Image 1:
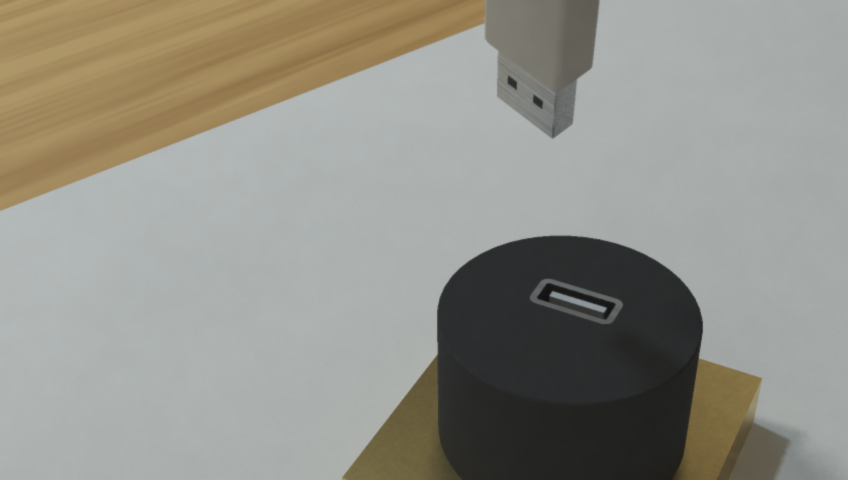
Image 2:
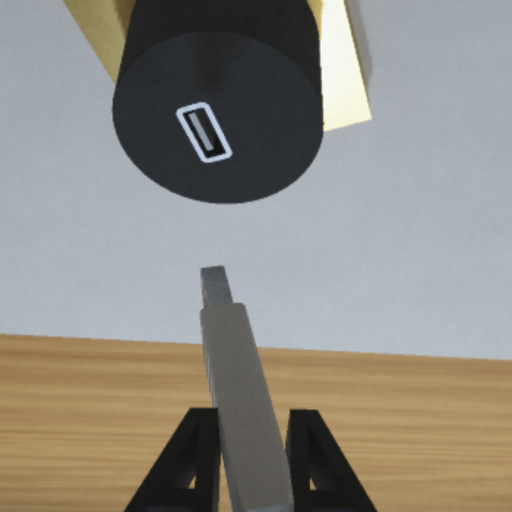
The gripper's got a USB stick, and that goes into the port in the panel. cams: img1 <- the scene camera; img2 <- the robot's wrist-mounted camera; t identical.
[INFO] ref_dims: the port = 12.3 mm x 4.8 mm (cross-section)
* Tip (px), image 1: [534, 110]
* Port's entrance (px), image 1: [576, 301]
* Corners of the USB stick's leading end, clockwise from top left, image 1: [495, 97], [517, 82], [573, 124], [552, 140]
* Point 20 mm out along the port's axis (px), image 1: [583, 200]
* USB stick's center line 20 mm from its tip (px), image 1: [540, 12]
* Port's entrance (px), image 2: [205, 133]
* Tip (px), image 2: [213, 290]
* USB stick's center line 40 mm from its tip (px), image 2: [254, 468]
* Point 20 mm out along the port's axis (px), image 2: [198, 205]
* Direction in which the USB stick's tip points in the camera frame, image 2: [-0.21, -0.71, 0.67]
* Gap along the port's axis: 33.9 mm
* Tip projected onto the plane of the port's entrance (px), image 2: [222, 164]
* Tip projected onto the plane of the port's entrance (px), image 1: [526, 287]
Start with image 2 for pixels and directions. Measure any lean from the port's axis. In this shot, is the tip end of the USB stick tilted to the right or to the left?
It's tilted to the left.
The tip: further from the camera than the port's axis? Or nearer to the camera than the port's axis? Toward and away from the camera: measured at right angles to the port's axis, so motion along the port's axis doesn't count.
Further
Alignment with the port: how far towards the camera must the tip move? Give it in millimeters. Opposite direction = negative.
7.6
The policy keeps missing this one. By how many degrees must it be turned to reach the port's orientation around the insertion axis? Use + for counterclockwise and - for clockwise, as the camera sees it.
20°
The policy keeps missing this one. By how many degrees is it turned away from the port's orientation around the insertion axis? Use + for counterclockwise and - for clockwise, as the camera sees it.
-20°
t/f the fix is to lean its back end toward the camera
false
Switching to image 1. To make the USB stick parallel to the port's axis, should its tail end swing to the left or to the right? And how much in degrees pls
Left, 1°
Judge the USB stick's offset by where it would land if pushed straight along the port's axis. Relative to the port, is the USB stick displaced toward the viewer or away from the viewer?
Away from the viewer
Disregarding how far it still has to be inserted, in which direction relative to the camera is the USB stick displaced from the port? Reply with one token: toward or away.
away
